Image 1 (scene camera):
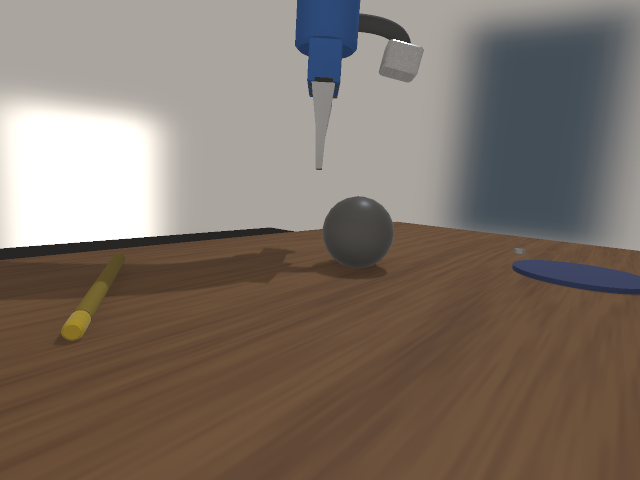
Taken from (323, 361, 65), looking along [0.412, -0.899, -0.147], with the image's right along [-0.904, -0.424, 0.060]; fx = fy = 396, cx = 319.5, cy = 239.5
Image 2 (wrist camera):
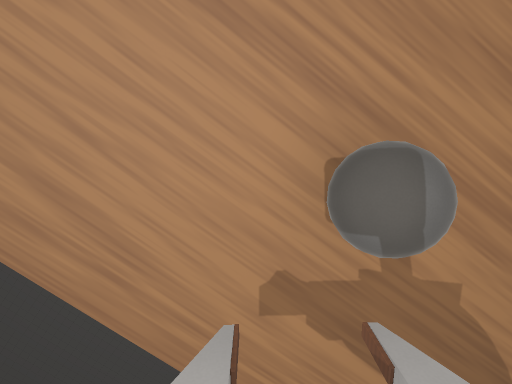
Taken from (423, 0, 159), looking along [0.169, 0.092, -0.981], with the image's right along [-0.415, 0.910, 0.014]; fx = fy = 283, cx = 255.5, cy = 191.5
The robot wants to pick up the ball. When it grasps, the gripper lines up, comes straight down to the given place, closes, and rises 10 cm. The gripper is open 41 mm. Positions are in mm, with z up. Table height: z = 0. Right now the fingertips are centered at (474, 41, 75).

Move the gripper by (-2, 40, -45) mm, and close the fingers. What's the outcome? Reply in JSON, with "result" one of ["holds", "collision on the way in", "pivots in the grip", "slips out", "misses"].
{"result": "misses"}

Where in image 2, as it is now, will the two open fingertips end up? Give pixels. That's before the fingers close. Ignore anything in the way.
(316, 295) and (397, 294)

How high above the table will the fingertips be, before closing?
30 mm

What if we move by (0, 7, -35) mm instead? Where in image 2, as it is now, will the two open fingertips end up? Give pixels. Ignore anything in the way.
(256, 283) and (345, 282)

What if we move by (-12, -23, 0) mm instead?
(188, 273) and (316, 271)

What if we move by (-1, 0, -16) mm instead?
(242, 300) and (346, 298)

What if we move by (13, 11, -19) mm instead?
(252, 334) and (352, 332)

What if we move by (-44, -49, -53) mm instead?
(187, 143) and (273, 142)

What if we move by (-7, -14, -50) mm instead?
(224, 240) and (306, 239)

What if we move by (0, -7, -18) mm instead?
(223, 293) and (328, 292)
